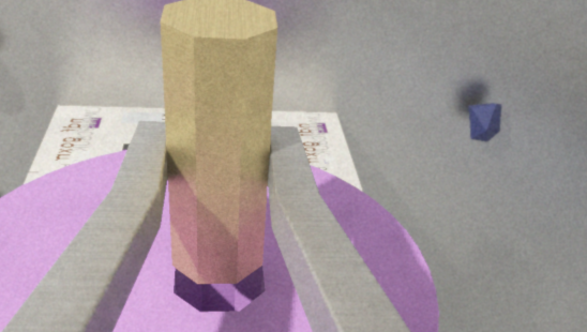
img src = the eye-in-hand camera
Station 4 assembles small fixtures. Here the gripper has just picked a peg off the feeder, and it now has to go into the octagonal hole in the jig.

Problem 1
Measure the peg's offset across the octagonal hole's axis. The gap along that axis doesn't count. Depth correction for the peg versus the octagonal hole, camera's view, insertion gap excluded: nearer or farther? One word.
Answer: nearer
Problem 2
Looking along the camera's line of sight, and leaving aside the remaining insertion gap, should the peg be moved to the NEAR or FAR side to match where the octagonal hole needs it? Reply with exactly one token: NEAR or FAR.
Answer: NEAR
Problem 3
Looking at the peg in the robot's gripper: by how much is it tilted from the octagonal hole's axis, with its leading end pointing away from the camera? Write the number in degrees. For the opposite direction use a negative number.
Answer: 1
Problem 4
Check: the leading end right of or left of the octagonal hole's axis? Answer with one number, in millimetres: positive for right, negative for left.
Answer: -0.5
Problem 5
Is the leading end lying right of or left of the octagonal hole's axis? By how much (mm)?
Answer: Left, 0.5 mm
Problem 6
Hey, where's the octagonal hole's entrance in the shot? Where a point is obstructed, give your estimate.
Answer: (219, 279)
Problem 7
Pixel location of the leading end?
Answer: (217, 252)
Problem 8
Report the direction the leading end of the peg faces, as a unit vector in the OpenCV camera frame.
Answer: [-0.09, 0.82, 0.57]
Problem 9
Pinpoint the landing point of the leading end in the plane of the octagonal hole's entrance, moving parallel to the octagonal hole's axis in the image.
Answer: (217, 275)
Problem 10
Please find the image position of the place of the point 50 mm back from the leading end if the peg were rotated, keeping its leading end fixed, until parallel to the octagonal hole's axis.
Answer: (220, 69)
